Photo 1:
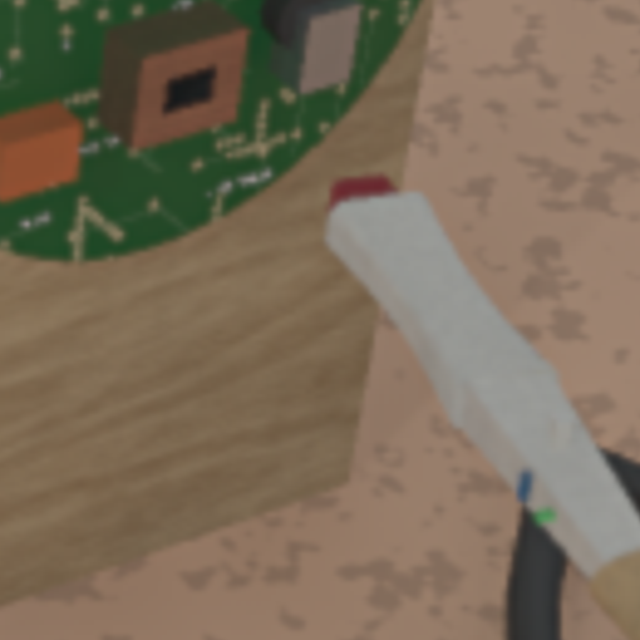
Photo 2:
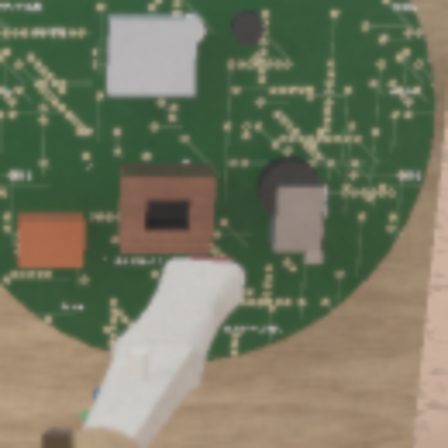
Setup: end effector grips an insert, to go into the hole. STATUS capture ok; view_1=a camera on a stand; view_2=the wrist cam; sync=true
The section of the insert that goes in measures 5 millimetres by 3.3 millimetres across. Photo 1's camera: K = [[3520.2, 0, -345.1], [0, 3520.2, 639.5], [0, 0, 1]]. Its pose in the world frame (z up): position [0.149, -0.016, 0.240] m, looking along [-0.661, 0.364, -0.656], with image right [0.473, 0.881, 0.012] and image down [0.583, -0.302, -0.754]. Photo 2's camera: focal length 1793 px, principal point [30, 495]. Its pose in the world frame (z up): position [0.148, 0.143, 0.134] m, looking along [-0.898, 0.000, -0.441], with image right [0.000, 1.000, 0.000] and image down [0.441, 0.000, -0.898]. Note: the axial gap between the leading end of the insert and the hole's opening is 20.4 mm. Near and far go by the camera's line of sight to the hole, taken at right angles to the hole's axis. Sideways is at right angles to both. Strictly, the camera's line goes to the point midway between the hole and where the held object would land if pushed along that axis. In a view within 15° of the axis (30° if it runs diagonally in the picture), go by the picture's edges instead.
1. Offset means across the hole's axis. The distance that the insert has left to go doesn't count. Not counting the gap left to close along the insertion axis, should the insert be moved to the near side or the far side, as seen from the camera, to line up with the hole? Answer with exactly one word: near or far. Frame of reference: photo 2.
near

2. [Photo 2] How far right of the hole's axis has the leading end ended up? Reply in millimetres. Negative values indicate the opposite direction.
+3.4

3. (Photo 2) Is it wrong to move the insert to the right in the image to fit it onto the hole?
Yes

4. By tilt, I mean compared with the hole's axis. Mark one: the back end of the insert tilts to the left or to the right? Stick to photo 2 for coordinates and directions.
left

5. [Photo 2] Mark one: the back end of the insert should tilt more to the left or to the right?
right

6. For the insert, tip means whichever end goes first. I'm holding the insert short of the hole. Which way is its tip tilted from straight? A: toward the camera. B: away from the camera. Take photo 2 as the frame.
B
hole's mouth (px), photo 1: [189, 90]
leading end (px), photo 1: [355, 191]
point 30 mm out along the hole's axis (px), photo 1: [388, 256]
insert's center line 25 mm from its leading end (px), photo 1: [468, 348]
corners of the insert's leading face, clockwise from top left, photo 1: [330, 179], [384, 172], [379, 204], [326, 211]
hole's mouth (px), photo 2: [167, 215]
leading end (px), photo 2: [210, 269]
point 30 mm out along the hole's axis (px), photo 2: [186, 297]
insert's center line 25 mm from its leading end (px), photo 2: [170, 340]
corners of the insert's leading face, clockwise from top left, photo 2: [190, 254], [233, 257], [231, 285], [189, 281]
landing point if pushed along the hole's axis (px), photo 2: [196, 216]
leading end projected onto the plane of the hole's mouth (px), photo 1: [221, 81]
